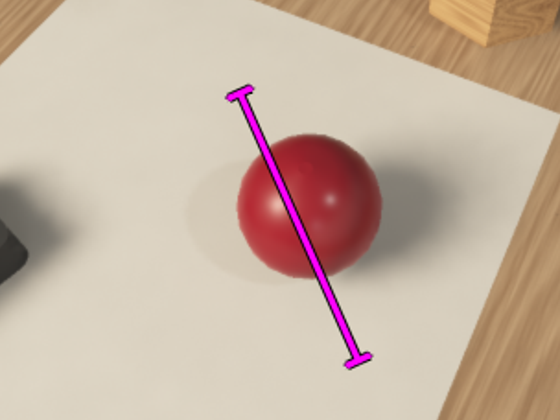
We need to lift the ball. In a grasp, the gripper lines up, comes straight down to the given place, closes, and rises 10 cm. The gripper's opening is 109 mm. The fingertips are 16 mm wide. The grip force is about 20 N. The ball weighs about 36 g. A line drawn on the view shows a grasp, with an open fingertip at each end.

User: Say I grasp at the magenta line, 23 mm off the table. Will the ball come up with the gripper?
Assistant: Yes
